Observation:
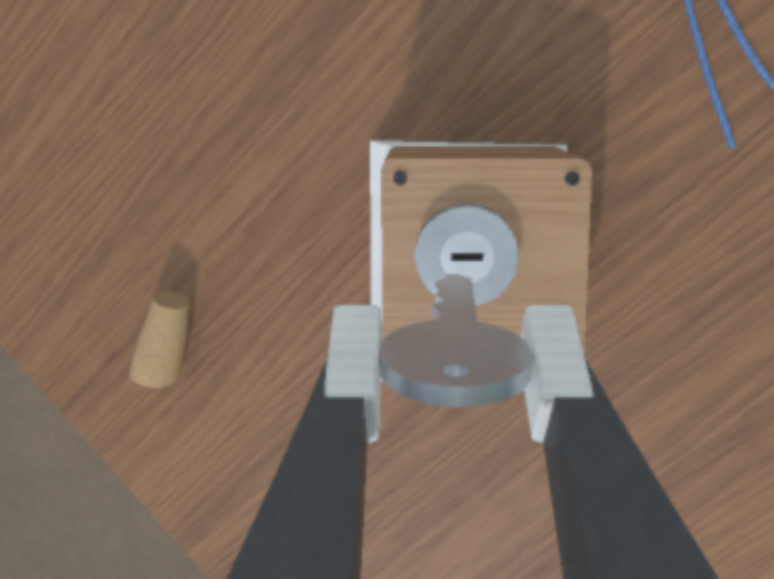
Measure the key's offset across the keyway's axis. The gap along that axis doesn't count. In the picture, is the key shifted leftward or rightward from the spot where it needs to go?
It's shifted leftward.
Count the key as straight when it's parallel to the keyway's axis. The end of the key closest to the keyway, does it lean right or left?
It leans right.
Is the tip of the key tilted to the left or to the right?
The tip is tilted to the right.
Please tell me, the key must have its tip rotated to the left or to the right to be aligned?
To the left.
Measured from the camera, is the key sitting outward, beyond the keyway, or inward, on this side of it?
Inward
